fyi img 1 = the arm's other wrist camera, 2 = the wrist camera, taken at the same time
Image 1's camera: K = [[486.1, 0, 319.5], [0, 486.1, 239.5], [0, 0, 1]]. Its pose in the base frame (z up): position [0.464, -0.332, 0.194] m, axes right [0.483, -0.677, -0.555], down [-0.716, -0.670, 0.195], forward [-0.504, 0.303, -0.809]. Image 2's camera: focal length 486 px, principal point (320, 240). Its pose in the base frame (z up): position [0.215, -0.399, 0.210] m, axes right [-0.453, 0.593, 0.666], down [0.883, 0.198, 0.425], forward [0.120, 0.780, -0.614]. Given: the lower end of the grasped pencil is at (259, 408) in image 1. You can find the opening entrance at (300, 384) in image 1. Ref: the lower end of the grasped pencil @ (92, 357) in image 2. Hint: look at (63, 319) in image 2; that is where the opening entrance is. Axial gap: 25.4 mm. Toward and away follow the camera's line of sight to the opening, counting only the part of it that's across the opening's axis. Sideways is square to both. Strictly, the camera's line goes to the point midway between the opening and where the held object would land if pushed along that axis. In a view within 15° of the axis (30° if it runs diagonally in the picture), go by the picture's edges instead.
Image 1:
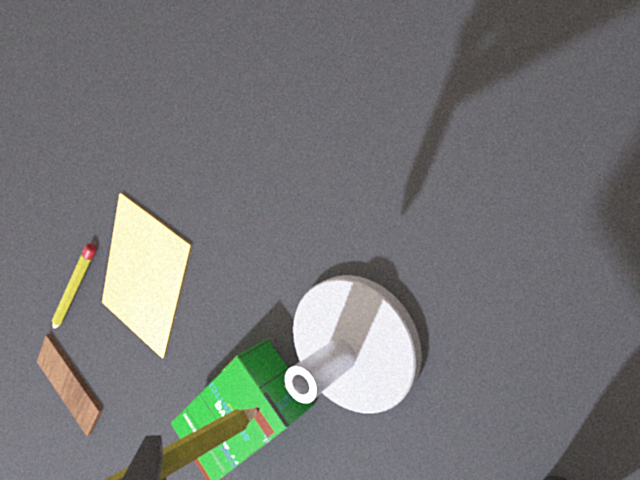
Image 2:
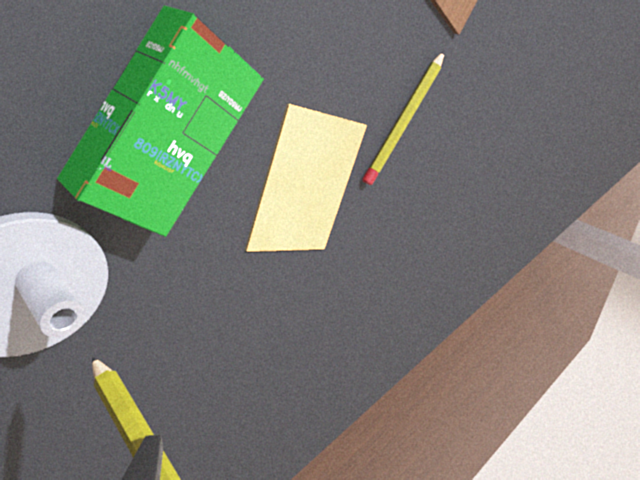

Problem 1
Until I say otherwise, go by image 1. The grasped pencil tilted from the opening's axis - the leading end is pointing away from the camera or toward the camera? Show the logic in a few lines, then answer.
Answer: If it were straight, the grasped pencil would be seen about 51° from end-on
It's seen about 45° from end-on
Its tail end leans 51 - 45 = 6° toward the camera, so its leading end points away from the camera
Answer: Away
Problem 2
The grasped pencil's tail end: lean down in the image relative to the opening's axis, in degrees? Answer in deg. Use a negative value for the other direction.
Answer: -4
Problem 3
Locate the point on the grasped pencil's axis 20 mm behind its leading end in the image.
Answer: (223, 429)
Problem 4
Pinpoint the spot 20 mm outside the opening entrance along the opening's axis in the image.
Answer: (270, 406)
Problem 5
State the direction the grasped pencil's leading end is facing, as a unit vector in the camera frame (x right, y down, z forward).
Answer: [0.53, -0.07, 0.84]
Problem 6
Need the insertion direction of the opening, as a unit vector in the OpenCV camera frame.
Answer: [0.55, -0.19, 0.81]
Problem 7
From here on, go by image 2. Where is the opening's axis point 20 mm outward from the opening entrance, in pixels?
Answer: (82, 348)
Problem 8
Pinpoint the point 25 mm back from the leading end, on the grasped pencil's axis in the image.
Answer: (122, 408)
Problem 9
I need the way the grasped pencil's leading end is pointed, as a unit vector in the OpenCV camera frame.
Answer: [-0.64, -0.54, 0.55]
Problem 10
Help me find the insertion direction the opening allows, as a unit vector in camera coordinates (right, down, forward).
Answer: [-0.67, -0.42, 0.61]
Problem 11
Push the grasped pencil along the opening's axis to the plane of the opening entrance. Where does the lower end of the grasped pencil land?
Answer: (68, 320)
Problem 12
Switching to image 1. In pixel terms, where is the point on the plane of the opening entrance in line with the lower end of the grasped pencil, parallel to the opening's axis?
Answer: (297, 380)
